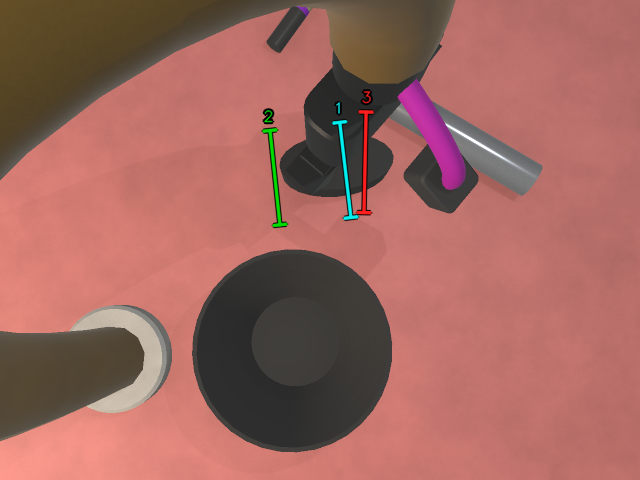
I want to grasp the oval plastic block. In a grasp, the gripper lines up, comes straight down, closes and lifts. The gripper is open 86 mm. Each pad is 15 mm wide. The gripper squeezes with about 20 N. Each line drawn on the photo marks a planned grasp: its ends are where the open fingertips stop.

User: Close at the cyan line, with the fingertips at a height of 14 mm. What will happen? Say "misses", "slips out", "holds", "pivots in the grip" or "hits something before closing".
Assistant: holds

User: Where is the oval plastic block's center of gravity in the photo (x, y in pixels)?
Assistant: (335, 166)
